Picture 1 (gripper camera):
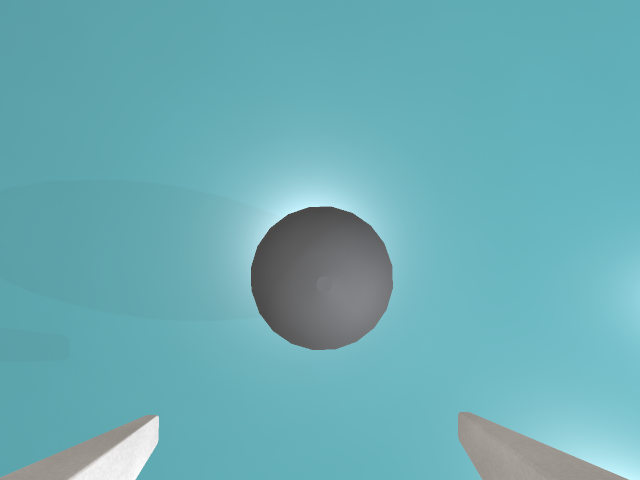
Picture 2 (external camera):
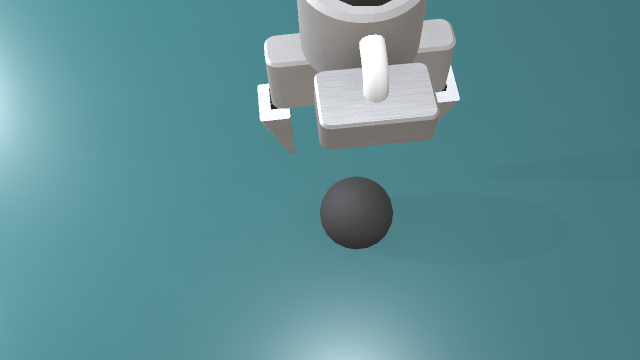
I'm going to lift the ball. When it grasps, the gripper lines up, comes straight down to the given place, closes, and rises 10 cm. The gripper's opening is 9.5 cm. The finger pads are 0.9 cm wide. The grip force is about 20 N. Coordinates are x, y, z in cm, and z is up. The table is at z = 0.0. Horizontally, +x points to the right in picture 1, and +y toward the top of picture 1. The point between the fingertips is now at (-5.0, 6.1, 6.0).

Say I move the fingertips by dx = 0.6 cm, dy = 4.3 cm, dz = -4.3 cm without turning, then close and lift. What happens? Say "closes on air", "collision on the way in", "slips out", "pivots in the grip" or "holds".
holds

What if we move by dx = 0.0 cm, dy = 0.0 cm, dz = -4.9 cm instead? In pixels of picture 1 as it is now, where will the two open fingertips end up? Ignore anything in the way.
(204, 373) and (414, 371)

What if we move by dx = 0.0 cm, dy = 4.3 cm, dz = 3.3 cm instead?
(96, 309) and (515, 308)

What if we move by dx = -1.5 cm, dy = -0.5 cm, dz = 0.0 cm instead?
(109, 446) and (410, 443)

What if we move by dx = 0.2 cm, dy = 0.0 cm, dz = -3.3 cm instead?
(198, 387) and (431, 385)
